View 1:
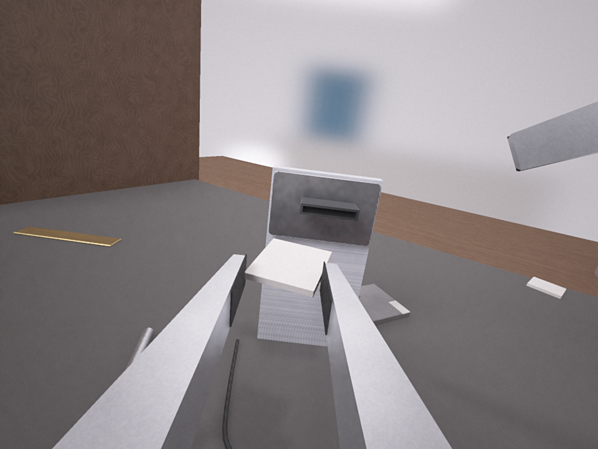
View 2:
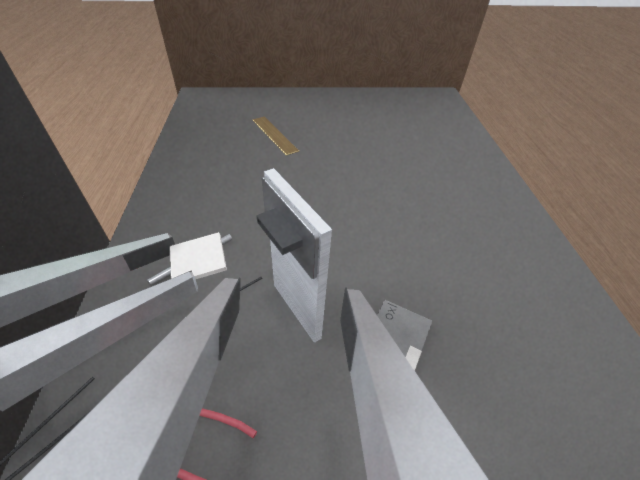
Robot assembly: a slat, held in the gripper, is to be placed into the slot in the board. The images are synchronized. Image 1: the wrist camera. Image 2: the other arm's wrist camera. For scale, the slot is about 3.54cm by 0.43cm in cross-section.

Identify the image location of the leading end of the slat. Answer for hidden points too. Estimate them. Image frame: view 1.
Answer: (301, 247)
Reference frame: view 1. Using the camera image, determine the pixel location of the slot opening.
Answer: (329, 212)
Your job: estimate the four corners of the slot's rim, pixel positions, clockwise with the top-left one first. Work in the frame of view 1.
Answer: (302, 205), (356, 212), (355, 218), (302, 212)
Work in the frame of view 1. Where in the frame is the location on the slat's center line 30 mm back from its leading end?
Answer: (283, 276)
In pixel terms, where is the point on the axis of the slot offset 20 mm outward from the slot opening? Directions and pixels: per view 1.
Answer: (331, 222)
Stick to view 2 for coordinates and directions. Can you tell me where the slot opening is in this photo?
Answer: (269, 234)
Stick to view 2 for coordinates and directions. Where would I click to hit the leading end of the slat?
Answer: (222, 250)
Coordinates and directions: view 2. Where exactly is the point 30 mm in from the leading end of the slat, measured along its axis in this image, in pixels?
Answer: (182, 262)
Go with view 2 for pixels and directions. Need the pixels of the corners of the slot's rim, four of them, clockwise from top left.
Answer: (257, 217), (281, 248), (281, 252), (257, 222)
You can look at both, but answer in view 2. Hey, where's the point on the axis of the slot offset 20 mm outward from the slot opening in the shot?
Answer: (243, 245)
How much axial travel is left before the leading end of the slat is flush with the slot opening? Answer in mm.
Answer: 31 mm
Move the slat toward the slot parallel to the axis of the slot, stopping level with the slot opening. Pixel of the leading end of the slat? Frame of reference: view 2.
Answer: (260, 234)
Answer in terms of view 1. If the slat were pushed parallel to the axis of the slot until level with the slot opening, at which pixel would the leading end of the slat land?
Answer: (302, 229)
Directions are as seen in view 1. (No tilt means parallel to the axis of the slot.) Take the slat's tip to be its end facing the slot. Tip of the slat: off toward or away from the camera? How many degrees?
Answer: Toward, 4°
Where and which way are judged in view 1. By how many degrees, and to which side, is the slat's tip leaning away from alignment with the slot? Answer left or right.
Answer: 17 degrees, right
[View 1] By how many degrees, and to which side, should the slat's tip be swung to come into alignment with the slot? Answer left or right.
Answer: 17 degrees, left
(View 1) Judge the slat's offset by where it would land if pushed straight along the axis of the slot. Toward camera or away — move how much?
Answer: 10 mm toward the camera.
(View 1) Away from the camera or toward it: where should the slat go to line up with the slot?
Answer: Toward it
